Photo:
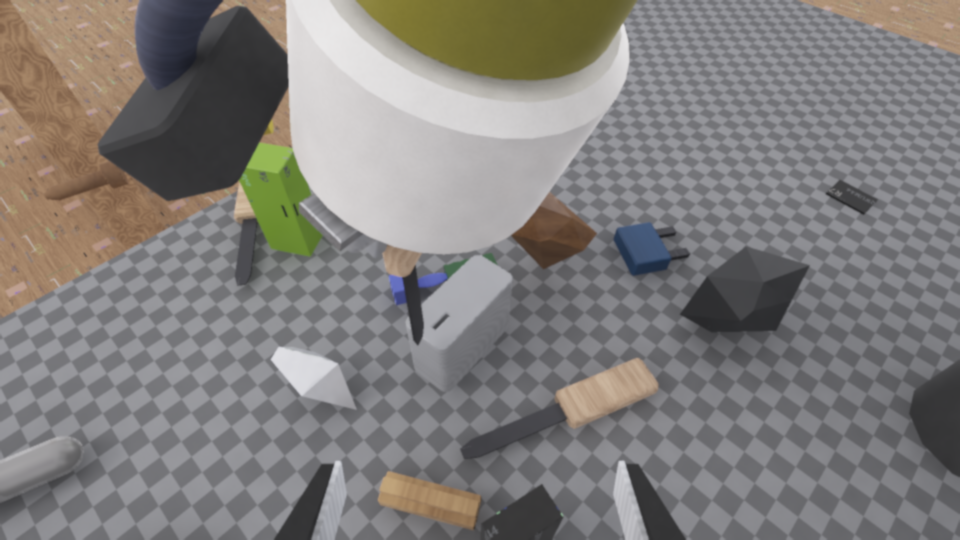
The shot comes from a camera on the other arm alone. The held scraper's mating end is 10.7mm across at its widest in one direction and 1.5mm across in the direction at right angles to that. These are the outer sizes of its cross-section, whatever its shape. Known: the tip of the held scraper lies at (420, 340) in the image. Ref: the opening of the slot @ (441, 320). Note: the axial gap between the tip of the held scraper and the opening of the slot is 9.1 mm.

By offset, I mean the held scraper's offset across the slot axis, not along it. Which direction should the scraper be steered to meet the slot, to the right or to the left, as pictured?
It should be steered to the right.
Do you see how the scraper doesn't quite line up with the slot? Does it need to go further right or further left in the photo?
It needs to go further right.
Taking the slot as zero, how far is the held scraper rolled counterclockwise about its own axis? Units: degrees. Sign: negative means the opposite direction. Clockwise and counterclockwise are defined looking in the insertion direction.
20
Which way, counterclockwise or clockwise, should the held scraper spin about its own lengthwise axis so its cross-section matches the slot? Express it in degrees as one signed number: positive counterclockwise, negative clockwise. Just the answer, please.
-20
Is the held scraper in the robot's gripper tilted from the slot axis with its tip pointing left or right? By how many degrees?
0 deg
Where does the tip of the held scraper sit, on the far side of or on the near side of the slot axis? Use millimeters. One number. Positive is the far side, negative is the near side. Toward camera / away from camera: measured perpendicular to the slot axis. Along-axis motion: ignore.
-16
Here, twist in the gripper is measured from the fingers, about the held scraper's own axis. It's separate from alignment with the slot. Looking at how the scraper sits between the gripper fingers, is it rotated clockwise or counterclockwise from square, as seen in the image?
Counterclockwise
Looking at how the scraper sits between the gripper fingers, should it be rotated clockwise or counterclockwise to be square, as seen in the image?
Clockwise
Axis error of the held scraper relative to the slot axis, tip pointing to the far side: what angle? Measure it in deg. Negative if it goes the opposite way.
-2
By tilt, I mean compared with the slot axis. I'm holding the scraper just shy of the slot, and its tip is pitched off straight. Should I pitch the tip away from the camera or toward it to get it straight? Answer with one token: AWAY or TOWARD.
AWAY
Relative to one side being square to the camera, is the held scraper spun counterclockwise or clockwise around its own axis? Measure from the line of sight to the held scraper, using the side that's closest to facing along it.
clockwise
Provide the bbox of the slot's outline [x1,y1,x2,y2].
[431, 312, 449, 329]
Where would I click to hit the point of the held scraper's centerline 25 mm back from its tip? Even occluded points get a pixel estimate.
(415, 312)
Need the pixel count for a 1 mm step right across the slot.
1.8
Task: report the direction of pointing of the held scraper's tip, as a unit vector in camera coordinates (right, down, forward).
[0.00, 0.65, 0.76]
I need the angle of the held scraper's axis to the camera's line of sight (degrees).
33
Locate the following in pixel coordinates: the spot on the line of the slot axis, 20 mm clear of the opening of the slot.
(439, 300)
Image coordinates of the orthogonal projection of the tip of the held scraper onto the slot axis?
(440, 311)
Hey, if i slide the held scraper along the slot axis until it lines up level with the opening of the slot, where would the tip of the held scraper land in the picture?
(421, 349)
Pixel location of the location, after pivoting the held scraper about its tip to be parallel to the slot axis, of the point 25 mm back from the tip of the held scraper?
(415, 314)
